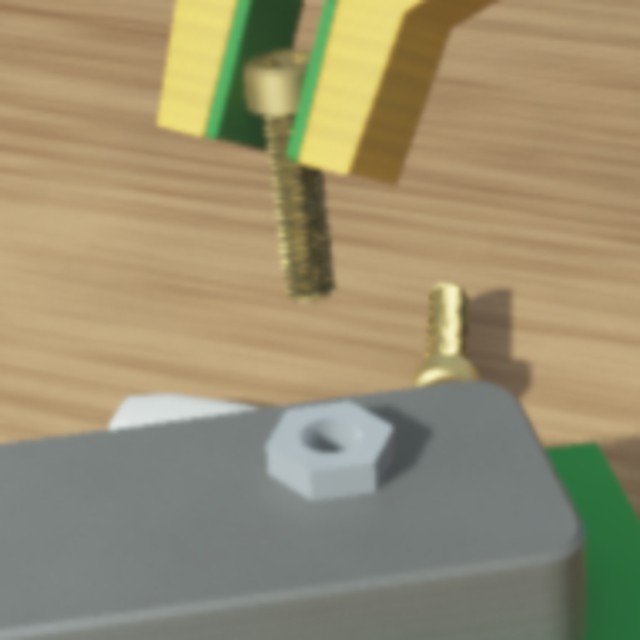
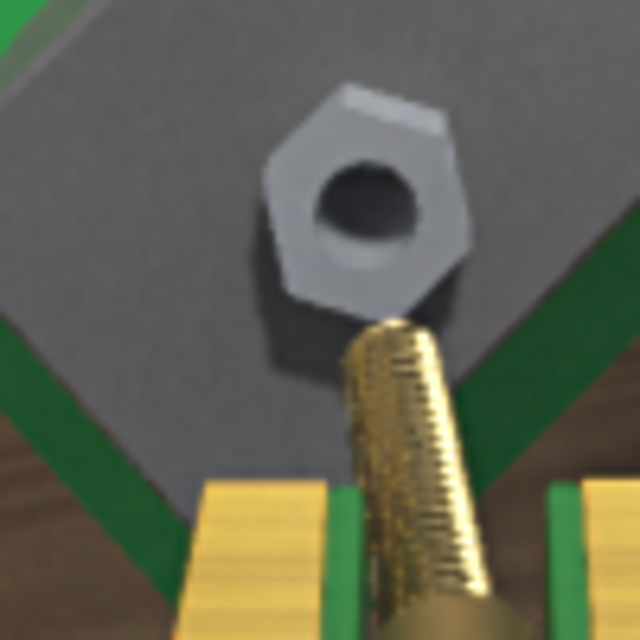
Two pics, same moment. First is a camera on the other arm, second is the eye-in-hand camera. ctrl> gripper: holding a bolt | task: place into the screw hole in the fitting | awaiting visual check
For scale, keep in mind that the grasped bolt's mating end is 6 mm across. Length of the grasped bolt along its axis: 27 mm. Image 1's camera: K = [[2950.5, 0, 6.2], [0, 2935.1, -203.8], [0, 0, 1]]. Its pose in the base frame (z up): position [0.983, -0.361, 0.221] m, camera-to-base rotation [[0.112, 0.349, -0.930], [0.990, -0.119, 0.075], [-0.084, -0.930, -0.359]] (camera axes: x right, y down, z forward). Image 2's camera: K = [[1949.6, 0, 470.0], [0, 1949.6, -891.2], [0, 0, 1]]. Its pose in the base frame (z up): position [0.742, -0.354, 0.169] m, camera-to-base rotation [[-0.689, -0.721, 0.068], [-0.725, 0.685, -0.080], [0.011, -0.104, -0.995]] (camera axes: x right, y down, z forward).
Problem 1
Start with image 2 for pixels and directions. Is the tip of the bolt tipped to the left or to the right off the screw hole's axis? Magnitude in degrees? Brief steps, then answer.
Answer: Tip at (389, 368)
10 mm back along its center line: (413, 494)
If it were straight, that would be at (384, 468)
The difference has a component of 31.0 px to the right
At about 18.71 px/mm, that's 31.0 / 18.71 = 1.7 mm
Its tail end leans asin(1.7 / 10) = 10° that way, so its tip points to the left
=> 10° left
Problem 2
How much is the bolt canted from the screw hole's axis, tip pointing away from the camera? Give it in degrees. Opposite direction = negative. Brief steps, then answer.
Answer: Tip at (389, 368)
10 mm back along its center line: (413, 494)
If it were straight, that would be at (384, 468)
The difference has a component of 26.4 px further from the camera
At about 19.98 px/mm, that's 26.4 / 19.98 = 1.3 mm
Its tail end leans asin(1.3 / 10) = 7° that way, so its tip points nearer to the camera
=> -7
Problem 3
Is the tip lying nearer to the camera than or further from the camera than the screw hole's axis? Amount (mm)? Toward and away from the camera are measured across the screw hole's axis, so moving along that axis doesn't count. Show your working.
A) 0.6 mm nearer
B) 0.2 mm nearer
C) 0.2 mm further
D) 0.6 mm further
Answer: Image 2: tip at (389, 368), screw hole at (366, 215)
Image 1: tip at (310, 293), screw hole at (329, 435)
Let g be the gap along the axis, d the offset away from image 2's camera, and s the offset to the right in image 2
s ≈ 2.1 mm
In image 2 it looks 7.6 mm out along the axis: 0.4 g + 0.92 d - 0.02 s = 7.6
In image 1 it looks 15.6 mm out along the axis: 0.83 g + 0.44 d + 0.33 s = 15.6
Solving: g = 17.6 mm, d = 0.6 mm
=> D
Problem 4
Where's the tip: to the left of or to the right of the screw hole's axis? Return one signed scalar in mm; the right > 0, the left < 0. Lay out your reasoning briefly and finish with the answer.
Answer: Tip at (389, 368), screw hole at (366, 215)
Gap along the axis ≈ 17.5 mm
Pushed straight in, it lands at (397, 228)
Its miss has a component of 31.8 px to the right
Scale that way ≈ 14.82 px/mm
Offset = 31.8 / 14.82 = 2.1 mm
=> 2.1
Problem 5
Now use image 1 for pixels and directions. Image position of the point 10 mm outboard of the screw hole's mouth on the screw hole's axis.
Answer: (325, 360)
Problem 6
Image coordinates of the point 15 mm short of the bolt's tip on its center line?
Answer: (296, 165)
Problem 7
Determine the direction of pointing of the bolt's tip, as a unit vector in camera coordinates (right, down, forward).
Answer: [0.12, 0.98, 0.15]
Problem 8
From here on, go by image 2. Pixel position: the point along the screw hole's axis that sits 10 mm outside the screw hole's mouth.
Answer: (359, 289)
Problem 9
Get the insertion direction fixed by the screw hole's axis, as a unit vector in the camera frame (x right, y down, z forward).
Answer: [-0.01, 0.10, 0.99]
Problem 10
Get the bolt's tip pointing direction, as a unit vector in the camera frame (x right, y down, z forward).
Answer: [-0.17, -0.04, 0.99]
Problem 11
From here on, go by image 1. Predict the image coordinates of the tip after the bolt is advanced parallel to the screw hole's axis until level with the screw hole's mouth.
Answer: (318, 426)
